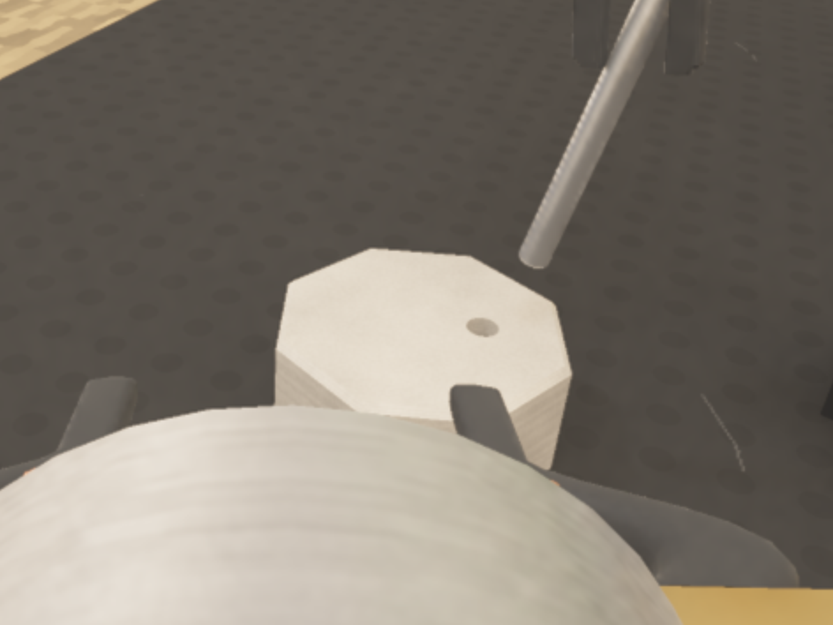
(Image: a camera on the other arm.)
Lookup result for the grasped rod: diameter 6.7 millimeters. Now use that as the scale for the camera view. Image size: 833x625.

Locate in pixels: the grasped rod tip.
(532, 260)
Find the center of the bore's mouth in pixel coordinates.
(482, 327)
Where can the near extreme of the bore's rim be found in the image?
(480, 336)
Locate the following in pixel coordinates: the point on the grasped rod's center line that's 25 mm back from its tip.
(580, 159)
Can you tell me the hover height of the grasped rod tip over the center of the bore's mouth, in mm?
23.9 mm
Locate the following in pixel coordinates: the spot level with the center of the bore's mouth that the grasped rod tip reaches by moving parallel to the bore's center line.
(515, 349)
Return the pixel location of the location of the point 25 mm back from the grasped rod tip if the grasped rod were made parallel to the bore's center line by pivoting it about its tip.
(551, 156)
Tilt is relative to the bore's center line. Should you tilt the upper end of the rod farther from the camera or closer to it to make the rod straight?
closer
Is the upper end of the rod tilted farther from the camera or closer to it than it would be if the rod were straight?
farther
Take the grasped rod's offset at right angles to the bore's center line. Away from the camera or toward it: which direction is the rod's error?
Toward the camera.
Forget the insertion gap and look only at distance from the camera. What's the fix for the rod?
Move it away from the camera.
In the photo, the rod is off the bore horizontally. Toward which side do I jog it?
The left side
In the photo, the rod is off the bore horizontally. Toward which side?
The right side
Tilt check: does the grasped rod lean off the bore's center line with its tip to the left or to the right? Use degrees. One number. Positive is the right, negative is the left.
-13
